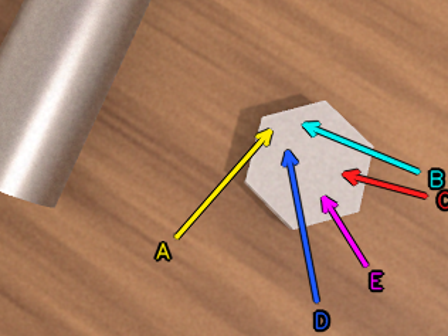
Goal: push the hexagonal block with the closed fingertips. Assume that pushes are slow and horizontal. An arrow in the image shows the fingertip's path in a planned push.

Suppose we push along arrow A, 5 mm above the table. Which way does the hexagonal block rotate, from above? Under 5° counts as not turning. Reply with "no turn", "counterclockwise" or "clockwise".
clockwise
